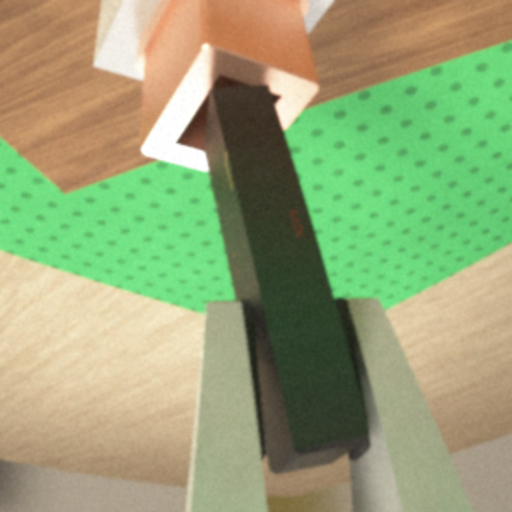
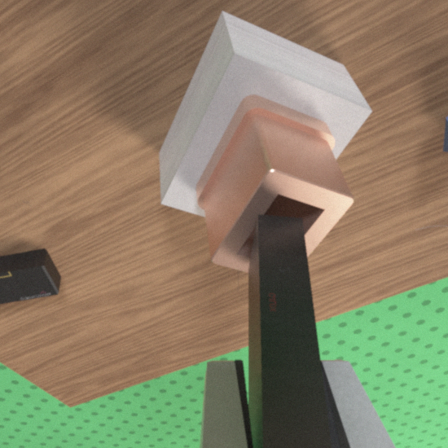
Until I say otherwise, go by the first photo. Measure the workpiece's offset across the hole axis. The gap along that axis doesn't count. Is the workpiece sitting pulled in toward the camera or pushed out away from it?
Pulled in toward the camera, 2.6 mm.
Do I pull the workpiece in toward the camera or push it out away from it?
Push it out away from the camera, 2.6 mm.
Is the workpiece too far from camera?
No
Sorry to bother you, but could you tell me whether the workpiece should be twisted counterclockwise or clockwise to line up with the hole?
Clockwise
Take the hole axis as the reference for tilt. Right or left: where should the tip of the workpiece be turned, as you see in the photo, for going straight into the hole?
right
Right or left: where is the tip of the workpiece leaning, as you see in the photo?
left
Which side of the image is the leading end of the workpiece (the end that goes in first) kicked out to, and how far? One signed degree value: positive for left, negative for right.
8°
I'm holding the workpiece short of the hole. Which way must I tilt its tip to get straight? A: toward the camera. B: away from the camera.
B
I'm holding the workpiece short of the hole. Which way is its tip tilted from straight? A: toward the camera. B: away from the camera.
A
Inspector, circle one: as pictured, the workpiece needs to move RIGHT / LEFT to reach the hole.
Left
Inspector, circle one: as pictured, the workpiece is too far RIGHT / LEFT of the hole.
Right
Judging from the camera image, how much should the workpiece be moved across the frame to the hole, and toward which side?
1.7 mm toward the left
